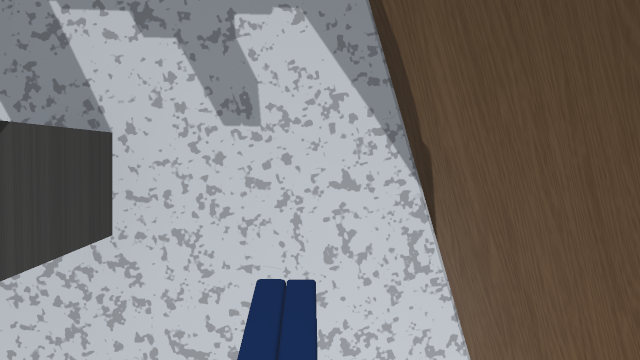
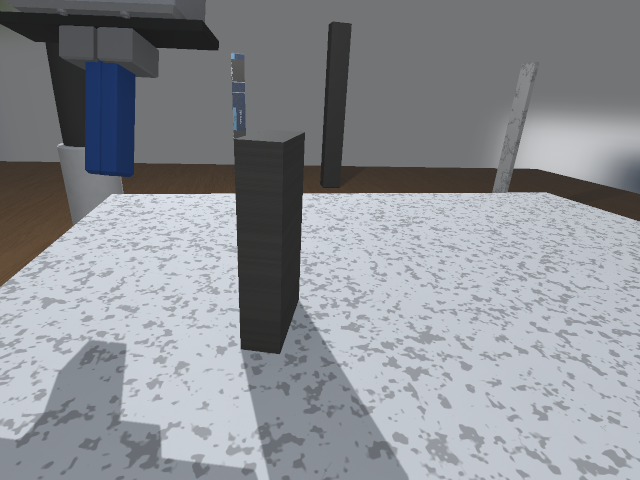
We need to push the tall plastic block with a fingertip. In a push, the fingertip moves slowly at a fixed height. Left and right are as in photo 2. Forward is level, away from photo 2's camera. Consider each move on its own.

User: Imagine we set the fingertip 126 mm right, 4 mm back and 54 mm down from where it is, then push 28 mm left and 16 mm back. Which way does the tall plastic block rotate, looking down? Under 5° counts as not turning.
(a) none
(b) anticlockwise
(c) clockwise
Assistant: b

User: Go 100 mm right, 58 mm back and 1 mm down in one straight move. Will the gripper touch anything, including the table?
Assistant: Yes

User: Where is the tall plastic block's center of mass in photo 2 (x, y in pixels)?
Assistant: [273, 237]

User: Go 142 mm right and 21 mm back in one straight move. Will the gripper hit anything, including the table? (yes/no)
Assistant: yes

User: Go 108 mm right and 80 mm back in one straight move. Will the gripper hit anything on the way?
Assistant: Yes.
